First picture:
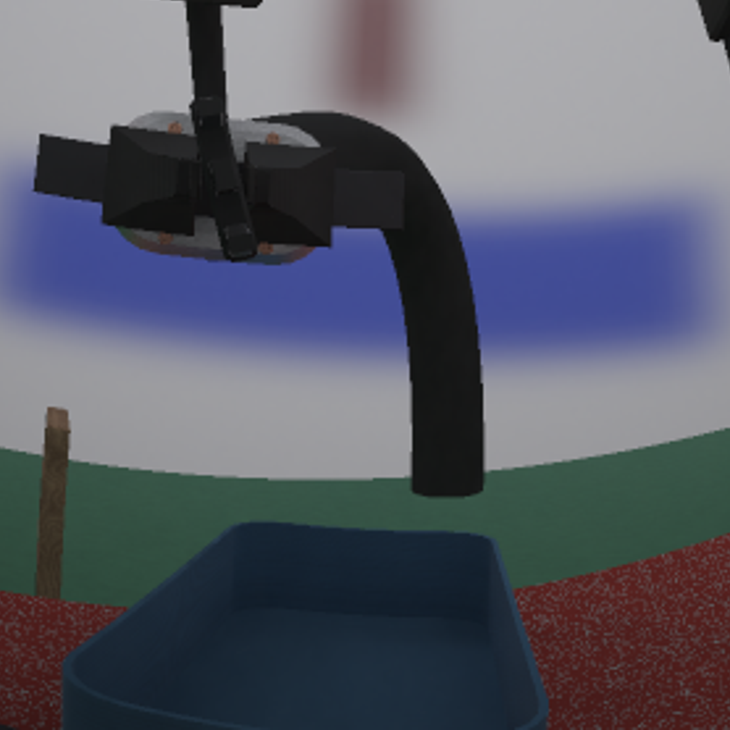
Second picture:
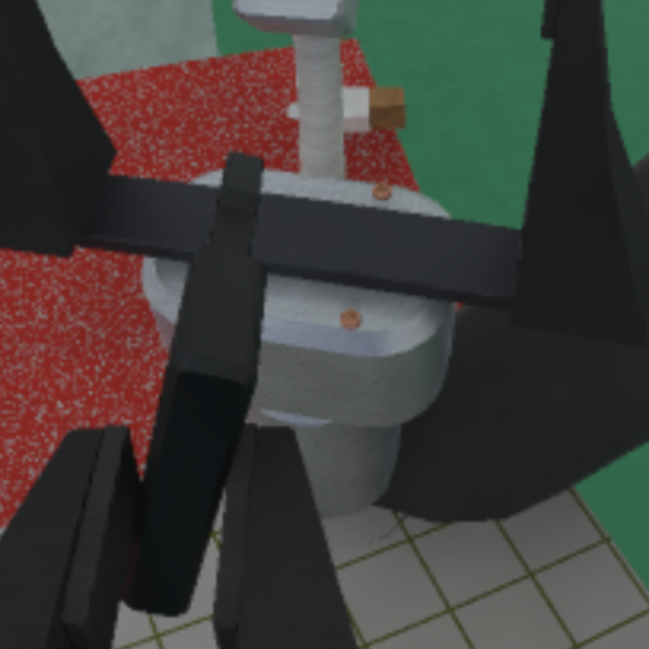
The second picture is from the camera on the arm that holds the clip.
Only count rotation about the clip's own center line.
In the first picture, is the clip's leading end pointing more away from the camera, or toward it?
toward
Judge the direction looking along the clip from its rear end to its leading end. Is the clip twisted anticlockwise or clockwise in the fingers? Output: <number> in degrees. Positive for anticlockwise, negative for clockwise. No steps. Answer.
-17
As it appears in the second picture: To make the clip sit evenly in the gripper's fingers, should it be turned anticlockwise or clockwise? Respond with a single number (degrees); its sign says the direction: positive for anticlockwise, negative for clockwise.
+17
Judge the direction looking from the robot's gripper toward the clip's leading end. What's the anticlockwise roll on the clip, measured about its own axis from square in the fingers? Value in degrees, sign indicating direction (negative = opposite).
-17
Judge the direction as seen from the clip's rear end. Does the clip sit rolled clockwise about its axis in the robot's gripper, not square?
yes
